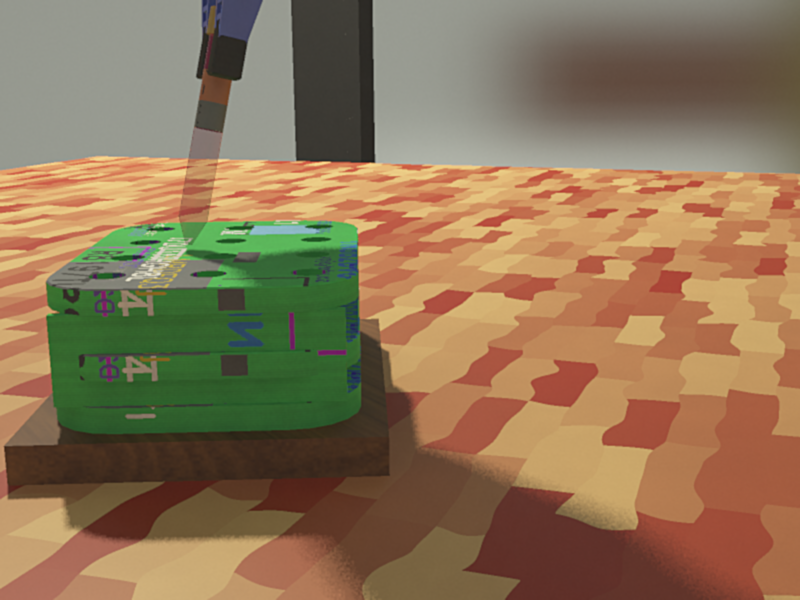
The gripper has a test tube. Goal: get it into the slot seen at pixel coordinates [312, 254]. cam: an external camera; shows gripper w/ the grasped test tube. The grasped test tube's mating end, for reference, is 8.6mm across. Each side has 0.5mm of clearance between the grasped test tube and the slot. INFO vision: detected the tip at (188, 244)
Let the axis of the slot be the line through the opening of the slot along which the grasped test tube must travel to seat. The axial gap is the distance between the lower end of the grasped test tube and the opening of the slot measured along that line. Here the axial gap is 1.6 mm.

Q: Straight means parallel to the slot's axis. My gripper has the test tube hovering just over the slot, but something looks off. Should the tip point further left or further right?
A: Further right.

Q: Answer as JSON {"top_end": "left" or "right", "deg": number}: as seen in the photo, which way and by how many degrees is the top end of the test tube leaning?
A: {"top_end": "right", "deg": 12}

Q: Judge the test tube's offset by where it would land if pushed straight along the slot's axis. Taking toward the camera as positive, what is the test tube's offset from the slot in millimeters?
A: -15.9 mm

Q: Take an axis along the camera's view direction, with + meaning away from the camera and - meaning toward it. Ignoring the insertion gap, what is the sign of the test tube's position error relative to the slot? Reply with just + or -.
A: +

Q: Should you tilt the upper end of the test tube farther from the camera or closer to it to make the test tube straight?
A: closer
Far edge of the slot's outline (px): (311, 251)
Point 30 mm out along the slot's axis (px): (309, 149)
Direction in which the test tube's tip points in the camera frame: [-0.19, 0.98, 0.08]
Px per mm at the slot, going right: 3.5
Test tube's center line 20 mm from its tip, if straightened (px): (184, 177)
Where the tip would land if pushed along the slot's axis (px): (188, 249)
